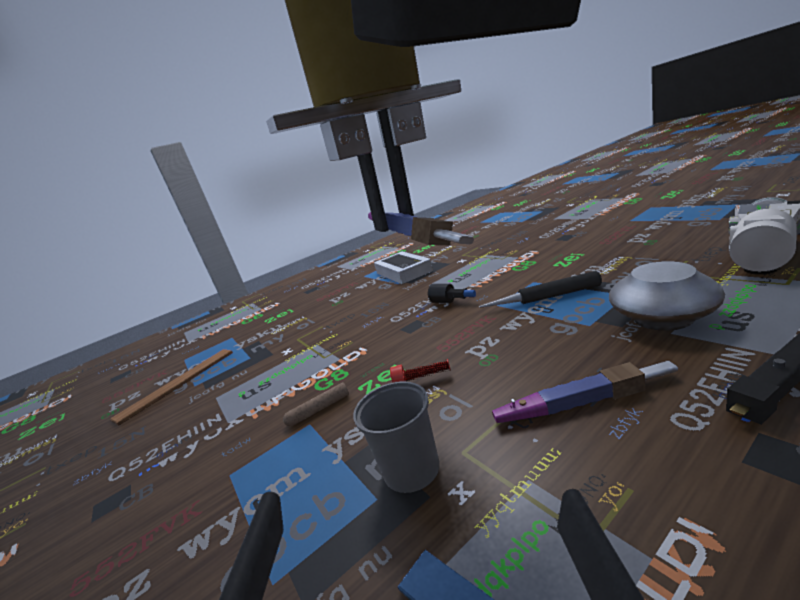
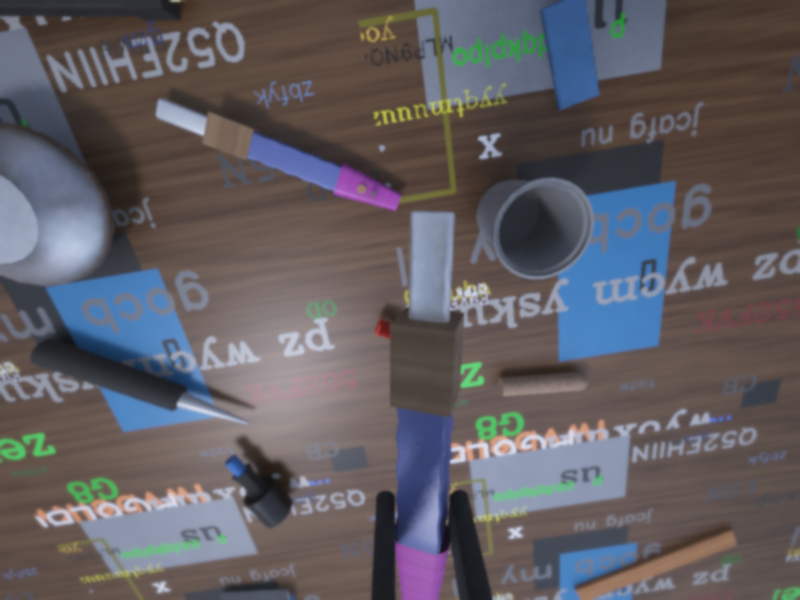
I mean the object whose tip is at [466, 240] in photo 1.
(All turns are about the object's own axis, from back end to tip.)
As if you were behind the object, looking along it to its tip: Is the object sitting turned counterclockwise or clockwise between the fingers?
counterclockwise
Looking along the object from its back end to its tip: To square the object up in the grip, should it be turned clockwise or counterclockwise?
clockwise
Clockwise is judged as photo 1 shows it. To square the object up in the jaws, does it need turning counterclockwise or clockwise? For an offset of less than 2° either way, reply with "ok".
counterclockwise
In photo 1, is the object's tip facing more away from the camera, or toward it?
toward
